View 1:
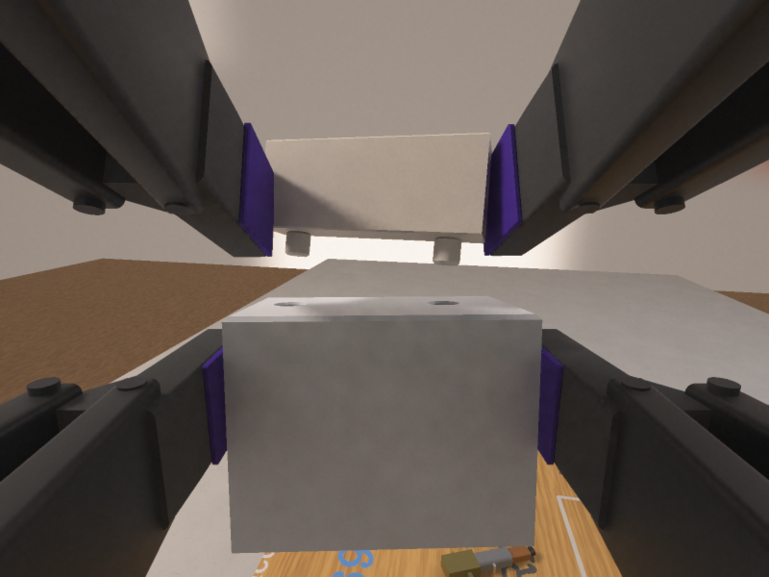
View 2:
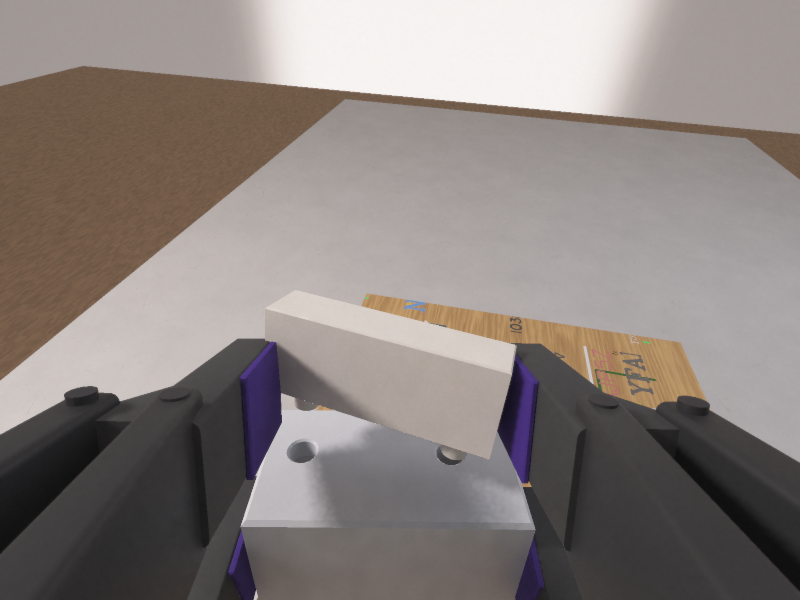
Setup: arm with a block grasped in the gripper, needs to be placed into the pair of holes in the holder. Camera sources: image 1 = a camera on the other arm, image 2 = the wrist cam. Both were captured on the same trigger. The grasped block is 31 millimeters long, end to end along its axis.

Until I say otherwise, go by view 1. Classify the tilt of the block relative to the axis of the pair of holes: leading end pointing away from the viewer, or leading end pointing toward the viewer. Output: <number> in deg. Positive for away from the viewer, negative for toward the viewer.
-6
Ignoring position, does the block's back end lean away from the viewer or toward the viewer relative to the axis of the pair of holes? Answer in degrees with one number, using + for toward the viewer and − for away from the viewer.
-6
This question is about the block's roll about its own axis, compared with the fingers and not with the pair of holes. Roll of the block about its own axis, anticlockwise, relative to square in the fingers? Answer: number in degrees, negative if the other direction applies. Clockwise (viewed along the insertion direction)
-19
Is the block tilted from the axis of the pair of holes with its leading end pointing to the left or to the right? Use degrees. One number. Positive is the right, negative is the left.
-5
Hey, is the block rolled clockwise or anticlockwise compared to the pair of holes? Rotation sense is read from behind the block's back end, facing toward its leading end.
clockwise
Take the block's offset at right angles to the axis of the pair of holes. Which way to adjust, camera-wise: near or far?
Far.
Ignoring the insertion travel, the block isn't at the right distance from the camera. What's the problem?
It's too close to the camera.
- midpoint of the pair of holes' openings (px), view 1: (367, 303)
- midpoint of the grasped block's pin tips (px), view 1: (367, 259)
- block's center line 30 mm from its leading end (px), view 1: (376, 149)
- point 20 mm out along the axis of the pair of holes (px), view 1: (366, 230)
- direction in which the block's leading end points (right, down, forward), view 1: [-0.09, 1.00, -0.01]
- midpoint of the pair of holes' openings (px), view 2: (376, 451)
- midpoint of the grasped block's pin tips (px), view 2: (376, 427)
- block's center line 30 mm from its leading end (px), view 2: (389, 328)
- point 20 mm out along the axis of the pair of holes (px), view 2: (376, 398)
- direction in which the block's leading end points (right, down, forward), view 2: [-0.12, 0.91, 0.40]
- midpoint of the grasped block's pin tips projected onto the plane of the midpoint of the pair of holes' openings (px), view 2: (376, 458)
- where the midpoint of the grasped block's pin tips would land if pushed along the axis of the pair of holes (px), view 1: (367, 304)
